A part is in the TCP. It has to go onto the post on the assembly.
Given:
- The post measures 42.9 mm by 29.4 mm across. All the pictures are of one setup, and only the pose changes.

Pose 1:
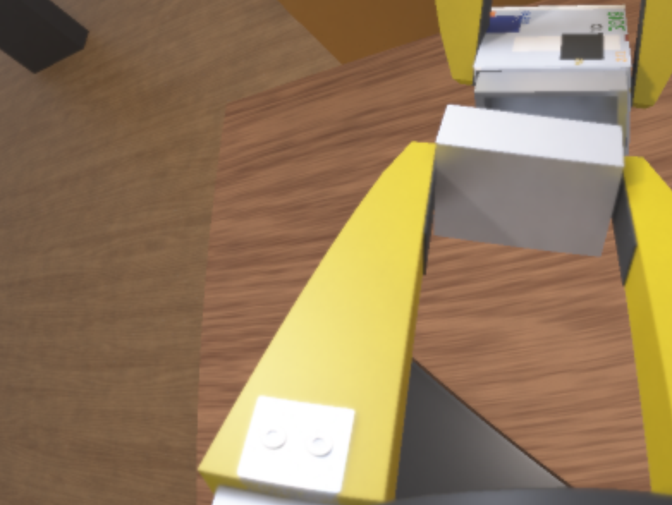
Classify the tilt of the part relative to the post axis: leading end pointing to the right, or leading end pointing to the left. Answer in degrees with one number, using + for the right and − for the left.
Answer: 0

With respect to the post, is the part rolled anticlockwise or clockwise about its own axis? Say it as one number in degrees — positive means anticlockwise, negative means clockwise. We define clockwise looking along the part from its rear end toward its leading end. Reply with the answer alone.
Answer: -9

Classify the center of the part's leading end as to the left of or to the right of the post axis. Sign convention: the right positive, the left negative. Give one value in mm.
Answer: -5.8

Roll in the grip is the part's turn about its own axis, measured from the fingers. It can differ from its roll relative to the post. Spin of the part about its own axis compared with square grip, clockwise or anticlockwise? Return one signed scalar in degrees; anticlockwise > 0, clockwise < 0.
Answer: 0

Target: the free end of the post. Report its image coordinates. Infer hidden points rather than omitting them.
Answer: (552, 134)

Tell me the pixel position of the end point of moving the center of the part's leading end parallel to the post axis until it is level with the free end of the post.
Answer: (531, 143)

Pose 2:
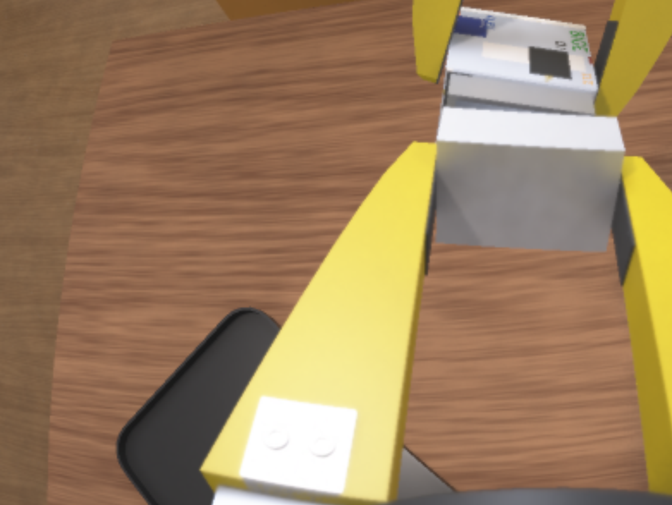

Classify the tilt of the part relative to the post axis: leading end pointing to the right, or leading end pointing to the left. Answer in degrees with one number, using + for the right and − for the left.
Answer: 1

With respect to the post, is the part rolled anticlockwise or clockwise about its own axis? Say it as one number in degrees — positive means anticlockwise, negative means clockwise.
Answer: 6

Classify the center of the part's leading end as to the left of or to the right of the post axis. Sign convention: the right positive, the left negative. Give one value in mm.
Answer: 3.5

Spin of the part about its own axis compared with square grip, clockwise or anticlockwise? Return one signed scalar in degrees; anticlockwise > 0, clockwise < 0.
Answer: 1

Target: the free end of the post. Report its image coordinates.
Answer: (513, 144)

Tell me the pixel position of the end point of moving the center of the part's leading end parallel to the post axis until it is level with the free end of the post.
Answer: (525, 138)

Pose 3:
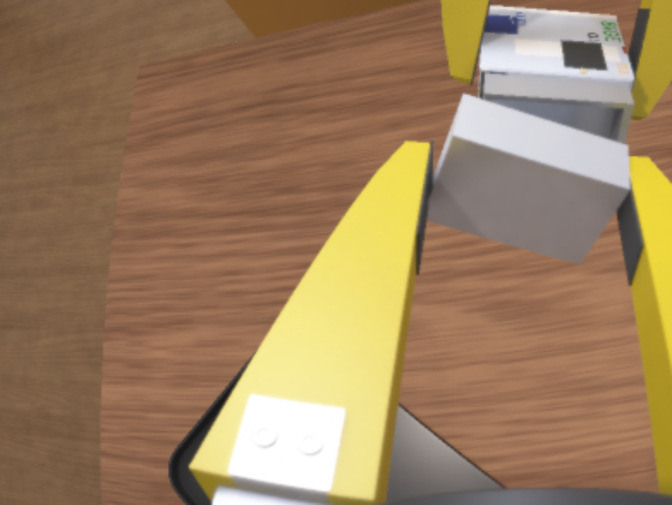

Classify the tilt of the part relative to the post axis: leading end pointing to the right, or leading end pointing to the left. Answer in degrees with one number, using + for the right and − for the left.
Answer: 6

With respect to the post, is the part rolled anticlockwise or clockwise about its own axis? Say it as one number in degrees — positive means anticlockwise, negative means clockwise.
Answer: -14

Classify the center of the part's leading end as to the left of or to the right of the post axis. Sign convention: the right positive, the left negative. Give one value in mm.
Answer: -8.0

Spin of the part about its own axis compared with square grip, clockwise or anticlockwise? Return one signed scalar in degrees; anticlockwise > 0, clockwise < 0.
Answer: -13

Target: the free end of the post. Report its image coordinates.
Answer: (553, 140)

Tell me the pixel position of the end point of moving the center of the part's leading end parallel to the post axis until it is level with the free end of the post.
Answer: (526, 140)

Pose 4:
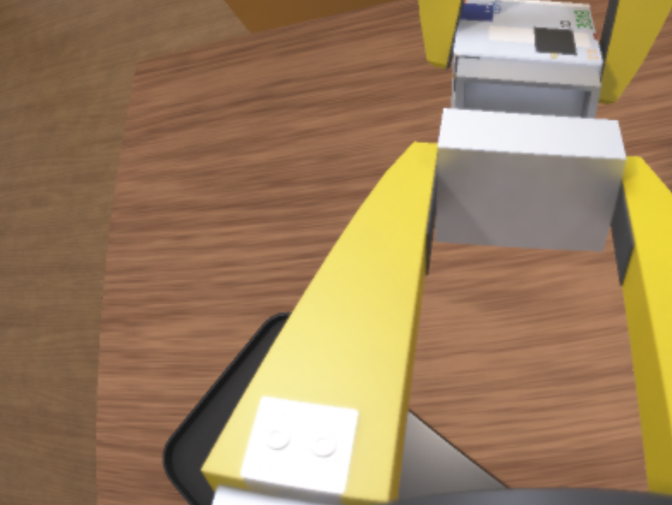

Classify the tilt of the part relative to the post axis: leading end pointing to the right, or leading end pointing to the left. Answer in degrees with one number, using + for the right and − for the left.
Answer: 0

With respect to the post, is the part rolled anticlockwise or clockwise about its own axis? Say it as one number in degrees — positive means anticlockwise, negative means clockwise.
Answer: 0

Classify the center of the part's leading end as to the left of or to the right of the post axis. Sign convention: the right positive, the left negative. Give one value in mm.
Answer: 0.0

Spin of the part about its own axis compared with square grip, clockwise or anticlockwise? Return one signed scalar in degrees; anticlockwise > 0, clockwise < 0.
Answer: 0

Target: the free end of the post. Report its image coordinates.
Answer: (524, 122)

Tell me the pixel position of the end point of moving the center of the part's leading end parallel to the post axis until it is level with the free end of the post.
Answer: (524, 122)

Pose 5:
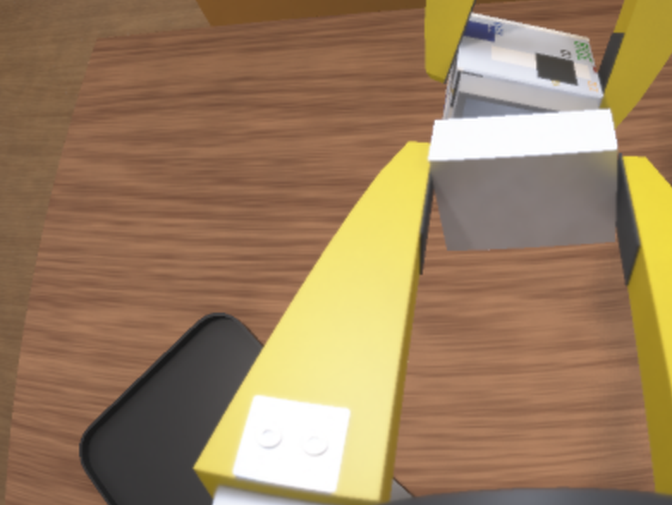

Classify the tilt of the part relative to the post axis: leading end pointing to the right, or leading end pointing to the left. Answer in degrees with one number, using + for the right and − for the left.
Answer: 1

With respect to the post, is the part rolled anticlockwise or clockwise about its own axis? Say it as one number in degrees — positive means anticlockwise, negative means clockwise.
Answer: 18

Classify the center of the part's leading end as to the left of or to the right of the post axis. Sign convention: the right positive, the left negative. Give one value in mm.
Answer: 1.8

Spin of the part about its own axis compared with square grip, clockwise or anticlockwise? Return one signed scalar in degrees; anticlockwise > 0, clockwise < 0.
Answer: 10

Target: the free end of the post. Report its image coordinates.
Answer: (519, 146)

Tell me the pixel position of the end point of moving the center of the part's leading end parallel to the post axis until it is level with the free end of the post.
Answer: (524, 134)

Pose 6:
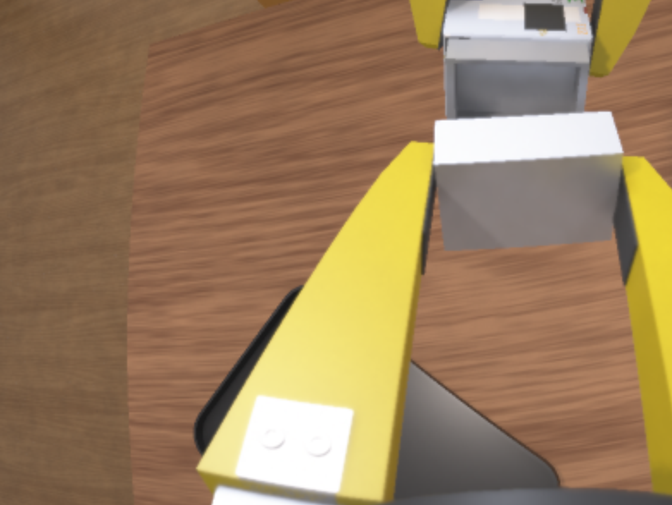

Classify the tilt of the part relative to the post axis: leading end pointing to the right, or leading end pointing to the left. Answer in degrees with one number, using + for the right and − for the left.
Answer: -4

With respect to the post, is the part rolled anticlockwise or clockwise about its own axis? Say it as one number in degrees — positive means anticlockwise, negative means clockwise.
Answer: 2

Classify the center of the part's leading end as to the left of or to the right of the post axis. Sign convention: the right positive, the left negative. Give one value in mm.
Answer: 2.0

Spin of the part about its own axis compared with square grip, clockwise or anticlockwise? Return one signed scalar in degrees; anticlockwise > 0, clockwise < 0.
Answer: 5

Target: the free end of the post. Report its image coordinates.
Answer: (516, 100)

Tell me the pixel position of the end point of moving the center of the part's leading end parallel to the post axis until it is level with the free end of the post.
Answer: (522, 107)

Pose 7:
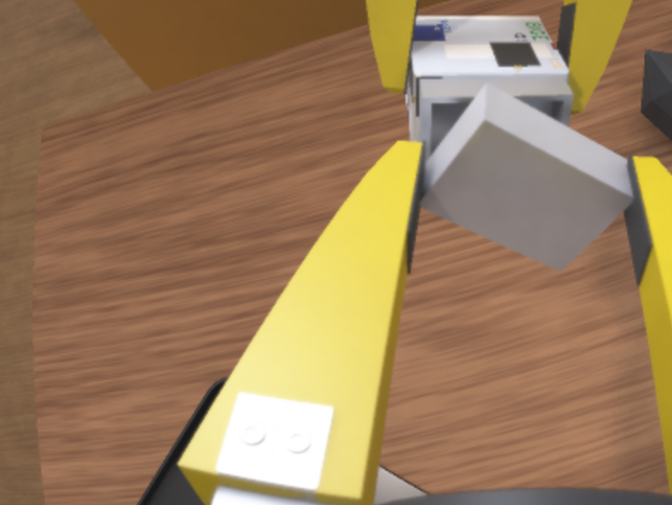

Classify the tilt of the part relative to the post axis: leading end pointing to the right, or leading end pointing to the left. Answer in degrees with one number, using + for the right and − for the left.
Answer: 11

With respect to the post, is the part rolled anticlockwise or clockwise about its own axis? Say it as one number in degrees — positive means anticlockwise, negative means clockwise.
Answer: -28

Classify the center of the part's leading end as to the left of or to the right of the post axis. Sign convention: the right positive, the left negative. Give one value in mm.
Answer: 6.0

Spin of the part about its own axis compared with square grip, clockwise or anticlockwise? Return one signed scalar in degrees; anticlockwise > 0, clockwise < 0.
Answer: -28

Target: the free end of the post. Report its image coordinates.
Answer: (495, 140)

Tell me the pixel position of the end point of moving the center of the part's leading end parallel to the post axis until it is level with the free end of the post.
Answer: (519, 144)
